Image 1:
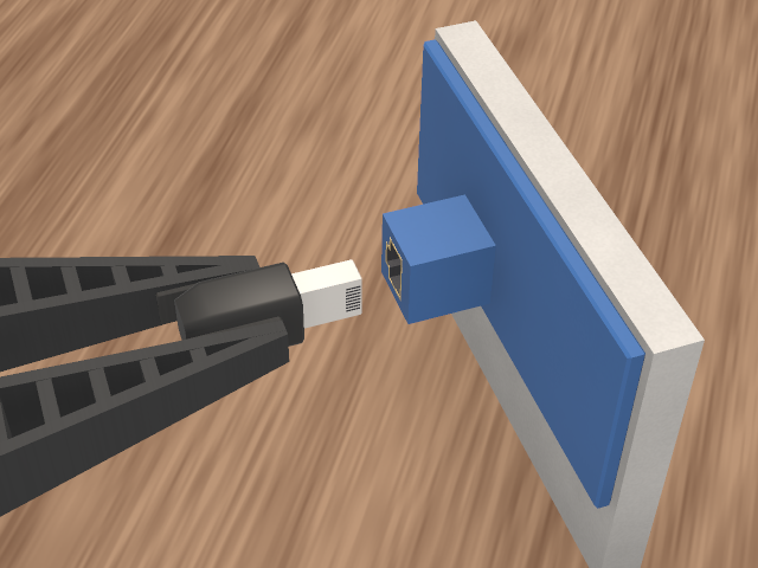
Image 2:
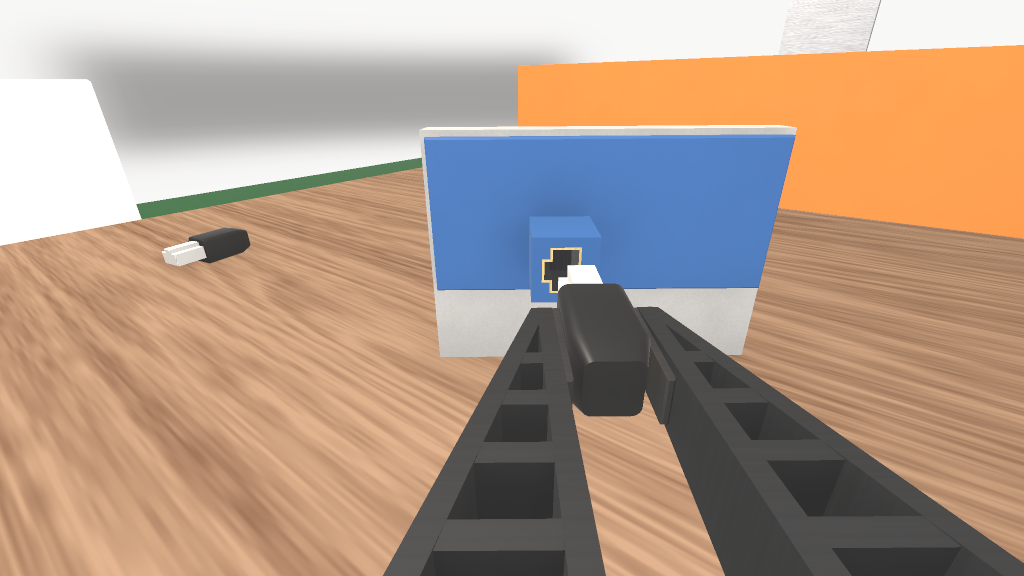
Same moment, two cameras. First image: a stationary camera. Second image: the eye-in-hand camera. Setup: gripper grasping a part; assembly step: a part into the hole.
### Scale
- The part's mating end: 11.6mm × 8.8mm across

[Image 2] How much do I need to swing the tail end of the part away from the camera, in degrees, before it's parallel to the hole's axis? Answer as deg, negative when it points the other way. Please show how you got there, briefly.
If it were straight, the part would be seen about 26° from end-on
It's seen about 26° from end-on
Its tail end leans 26 - 26 = 0°
=> 0
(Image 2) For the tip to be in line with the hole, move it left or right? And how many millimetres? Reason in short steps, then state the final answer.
Tip at [579, 286], hole at [565, 270]
Gap along the axis ≈ 10.2 mm
Pushed straight in, it lands at [574, 270]
Its miss has a component of 9.1 px right
Scale that way ≈ 3.7 px/mm
Offset = 9.1 / 3.7 = 2.5 mm
=> left, 2.5 mm
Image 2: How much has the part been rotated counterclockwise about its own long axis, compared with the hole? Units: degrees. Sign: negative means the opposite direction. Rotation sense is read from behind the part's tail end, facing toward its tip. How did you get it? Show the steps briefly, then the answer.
Across its tip, its midline runs from [562, 286] to [597, 286]
Matched to the hole, that would run from [562, 286] to [597, 286]
So it's rolled about 0°
=> 0
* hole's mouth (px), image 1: [395, 269]
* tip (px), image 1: [357, 286]
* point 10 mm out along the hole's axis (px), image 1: [354, 279]
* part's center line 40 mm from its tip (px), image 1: [187, 328]
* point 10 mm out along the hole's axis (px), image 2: [569, 286]
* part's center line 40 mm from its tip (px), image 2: [612, 384]
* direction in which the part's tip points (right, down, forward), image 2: [0.00, -0.41, 0.91]
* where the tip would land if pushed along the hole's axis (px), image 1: [399, 276]
